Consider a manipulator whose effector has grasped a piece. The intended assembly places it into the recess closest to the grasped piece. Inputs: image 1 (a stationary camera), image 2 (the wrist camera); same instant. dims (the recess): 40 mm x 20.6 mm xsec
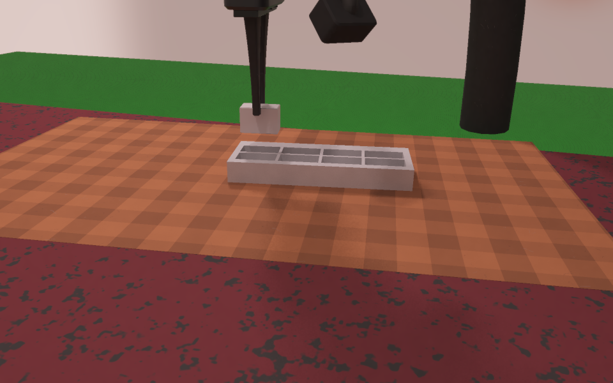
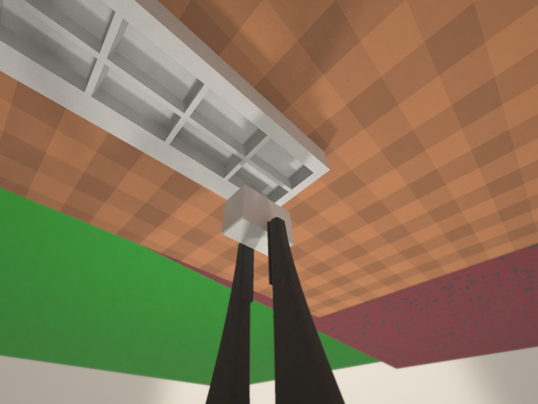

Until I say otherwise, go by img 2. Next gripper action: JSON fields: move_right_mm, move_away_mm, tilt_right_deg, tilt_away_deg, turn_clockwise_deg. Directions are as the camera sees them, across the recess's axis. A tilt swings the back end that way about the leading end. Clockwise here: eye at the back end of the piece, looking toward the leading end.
{"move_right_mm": 0.2, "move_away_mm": 0.1, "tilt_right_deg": 0, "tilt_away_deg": 0, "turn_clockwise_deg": 0}
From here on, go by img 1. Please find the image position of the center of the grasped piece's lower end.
[260, 131]
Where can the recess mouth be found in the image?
[260, 149]
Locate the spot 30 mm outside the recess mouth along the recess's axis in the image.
[260, 121]
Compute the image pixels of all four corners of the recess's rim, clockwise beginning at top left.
[243, 145], [280, 147], [278, 153], [240, 151]
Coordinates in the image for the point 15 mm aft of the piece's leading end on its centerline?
[260, 117]
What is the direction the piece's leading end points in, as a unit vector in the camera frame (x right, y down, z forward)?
[-0.02, 0.92, 0.39]
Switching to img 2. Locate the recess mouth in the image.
[258, 186]
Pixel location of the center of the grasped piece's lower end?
[258, 206]
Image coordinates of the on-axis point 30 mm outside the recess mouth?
[259, 218]
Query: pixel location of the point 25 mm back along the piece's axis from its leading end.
[258, 237]
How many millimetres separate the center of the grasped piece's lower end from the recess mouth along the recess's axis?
20 mm
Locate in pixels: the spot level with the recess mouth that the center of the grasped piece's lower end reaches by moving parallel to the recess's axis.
[258, 186]
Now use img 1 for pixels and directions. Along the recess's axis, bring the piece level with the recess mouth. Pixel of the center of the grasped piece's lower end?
[260, 149]
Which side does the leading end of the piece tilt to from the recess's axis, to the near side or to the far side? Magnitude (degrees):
0°
